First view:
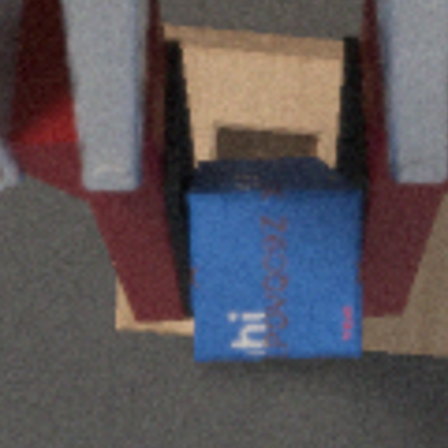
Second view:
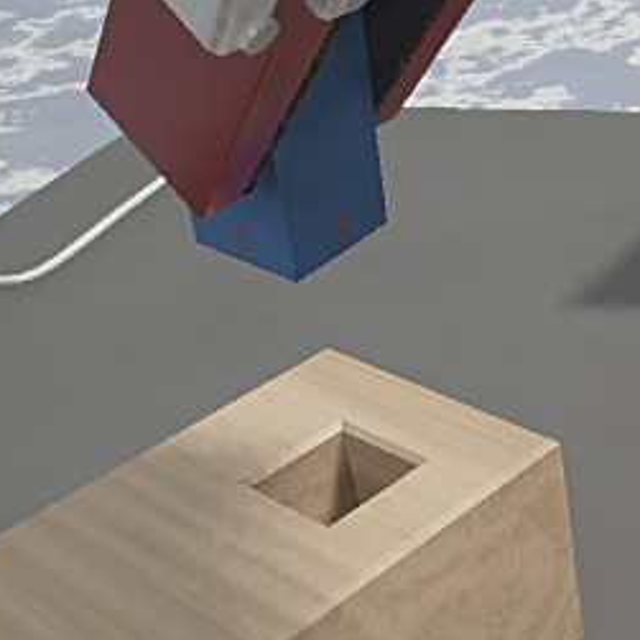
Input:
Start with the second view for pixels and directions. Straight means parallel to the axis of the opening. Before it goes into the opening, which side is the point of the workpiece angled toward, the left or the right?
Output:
It's angled toward the left.

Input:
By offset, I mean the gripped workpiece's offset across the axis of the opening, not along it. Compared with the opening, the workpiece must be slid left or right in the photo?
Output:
Left

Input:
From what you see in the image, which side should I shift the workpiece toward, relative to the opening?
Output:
The left

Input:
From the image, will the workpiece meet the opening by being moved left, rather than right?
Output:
Yes

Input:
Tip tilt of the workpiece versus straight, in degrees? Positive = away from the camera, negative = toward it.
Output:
+7°

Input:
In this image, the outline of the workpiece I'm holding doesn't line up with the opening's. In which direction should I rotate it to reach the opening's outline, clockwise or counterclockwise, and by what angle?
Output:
Clockwise, 6°.

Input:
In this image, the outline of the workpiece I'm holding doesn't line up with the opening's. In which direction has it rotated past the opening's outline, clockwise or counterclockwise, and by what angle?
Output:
Counterclockwise, 6°.

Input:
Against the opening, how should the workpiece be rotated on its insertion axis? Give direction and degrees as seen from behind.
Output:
Clockwise 6°

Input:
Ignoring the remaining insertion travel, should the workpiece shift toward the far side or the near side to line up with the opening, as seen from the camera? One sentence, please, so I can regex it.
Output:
It should shift toward the far side.

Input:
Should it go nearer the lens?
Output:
No

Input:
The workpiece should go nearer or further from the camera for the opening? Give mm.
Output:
Further, 2.3 mm.
